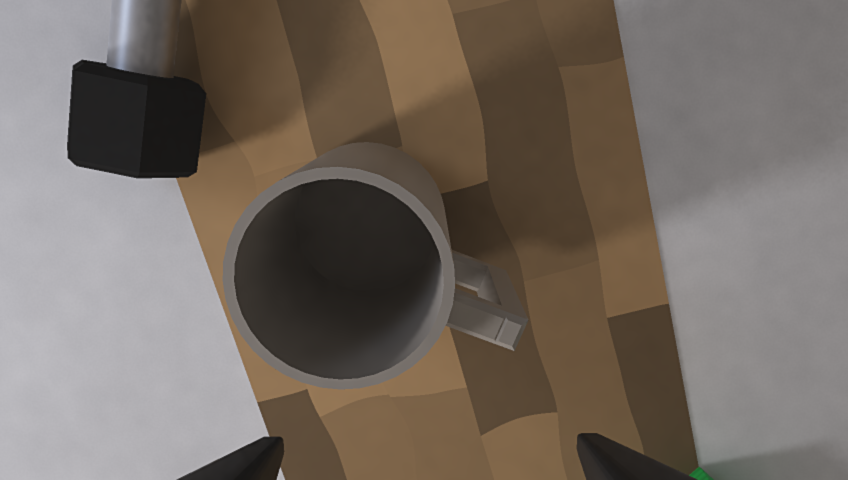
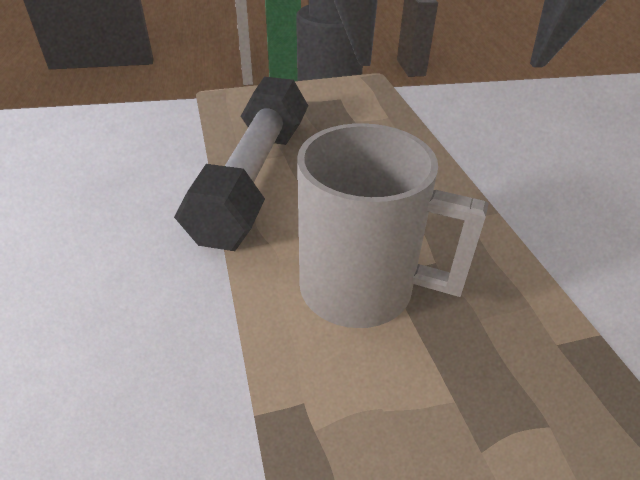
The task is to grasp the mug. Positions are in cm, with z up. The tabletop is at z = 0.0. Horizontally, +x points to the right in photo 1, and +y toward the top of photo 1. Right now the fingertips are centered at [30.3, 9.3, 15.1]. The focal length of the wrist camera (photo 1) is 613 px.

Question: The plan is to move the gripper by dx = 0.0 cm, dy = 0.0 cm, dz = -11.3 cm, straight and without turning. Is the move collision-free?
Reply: No.

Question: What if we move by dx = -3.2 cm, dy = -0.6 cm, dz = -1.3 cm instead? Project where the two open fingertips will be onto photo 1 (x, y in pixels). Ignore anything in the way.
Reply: [165, 438] and [431, 435]

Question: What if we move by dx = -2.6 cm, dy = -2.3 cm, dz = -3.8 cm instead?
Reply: [227, 443] and [451, 441]

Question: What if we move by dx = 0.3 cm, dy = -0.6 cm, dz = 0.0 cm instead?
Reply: [296, 467] and [586, 464]
